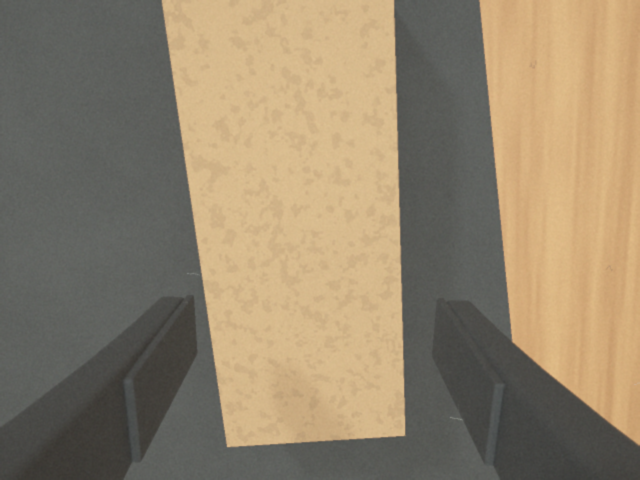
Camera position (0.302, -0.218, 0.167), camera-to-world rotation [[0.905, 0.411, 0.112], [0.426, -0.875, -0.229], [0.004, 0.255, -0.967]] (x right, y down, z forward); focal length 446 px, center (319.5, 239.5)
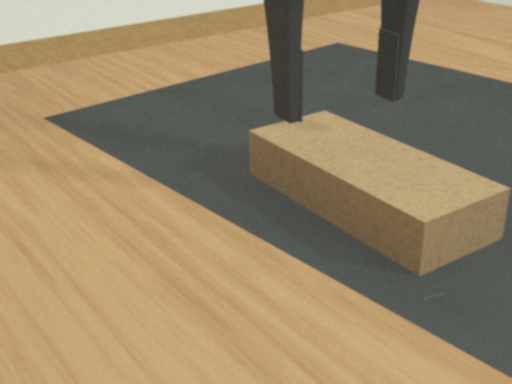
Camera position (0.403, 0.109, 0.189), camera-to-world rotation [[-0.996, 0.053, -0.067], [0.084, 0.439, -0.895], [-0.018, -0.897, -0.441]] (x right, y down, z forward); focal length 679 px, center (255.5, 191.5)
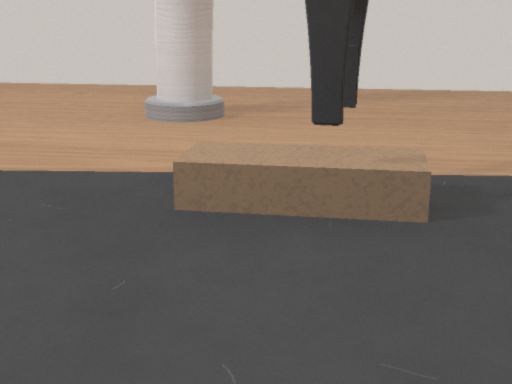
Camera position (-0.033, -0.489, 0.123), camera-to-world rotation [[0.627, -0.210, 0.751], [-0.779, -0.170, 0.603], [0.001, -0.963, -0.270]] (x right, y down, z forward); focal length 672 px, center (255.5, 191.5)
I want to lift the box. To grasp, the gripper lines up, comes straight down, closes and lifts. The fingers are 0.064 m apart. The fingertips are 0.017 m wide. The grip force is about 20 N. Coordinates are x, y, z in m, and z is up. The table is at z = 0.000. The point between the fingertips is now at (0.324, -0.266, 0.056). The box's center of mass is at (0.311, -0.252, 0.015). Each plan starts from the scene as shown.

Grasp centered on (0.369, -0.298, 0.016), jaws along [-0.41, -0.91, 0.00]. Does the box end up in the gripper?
No

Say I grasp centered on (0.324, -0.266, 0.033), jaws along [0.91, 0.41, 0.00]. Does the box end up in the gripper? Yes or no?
No

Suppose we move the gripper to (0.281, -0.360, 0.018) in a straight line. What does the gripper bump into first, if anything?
The box
